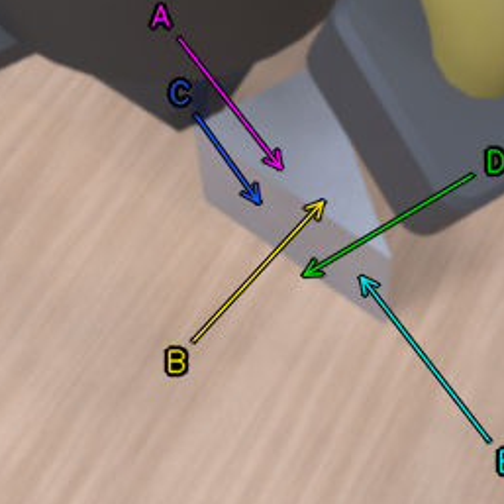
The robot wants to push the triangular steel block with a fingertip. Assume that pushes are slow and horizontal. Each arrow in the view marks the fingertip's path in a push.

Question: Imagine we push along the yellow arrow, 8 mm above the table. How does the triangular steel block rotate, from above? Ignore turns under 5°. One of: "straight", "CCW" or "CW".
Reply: CCW
